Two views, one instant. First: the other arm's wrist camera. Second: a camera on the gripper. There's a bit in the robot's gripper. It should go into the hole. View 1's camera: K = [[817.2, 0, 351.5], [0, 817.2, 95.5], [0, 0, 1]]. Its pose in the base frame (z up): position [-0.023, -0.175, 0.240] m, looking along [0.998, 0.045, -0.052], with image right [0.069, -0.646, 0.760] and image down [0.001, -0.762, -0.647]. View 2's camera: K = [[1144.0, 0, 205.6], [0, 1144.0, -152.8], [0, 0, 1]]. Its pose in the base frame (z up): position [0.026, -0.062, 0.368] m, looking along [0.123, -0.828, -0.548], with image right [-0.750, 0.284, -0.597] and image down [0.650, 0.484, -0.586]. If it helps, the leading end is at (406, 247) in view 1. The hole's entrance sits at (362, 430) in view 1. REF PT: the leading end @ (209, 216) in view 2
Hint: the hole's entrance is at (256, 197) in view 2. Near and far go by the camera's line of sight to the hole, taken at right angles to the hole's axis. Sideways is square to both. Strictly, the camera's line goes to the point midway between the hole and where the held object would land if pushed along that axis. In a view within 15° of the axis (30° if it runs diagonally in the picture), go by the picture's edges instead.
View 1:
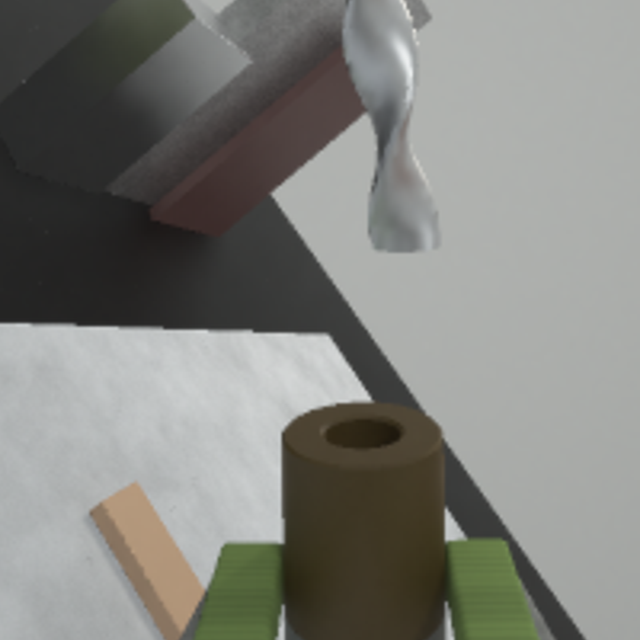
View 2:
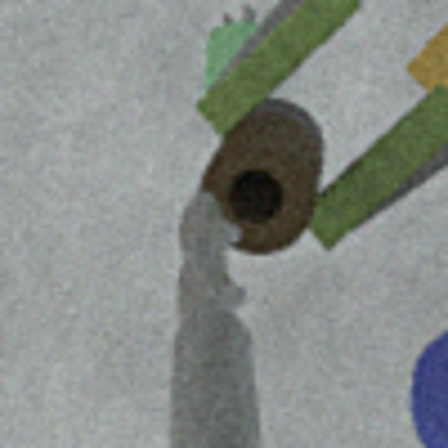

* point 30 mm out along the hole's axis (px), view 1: (358, 210)
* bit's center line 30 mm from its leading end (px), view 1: (378, 29)
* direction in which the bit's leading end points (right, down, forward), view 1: [0.13, 0.98, 0.11]
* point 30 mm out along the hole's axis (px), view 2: (234, 253)
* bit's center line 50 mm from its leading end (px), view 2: (212, 348)
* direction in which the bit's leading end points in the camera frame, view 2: [0.00, 0.00, 1.00]
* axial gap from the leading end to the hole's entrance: 25 mm
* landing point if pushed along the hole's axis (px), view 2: (230, 174)
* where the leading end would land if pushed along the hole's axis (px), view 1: (409, 428)
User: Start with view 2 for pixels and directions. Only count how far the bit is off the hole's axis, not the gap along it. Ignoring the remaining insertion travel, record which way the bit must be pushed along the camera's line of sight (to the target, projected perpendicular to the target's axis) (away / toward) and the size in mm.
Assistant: Away, 2 mm
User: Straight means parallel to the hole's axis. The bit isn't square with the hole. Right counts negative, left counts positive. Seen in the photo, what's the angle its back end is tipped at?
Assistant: -9°
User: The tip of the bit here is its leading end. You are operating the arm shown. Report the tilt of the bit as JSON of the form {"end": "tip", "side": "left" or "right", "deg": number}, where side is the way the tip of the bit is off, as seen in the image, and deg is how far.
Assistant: {"end": "tip", "side": "left", "deg": 9}
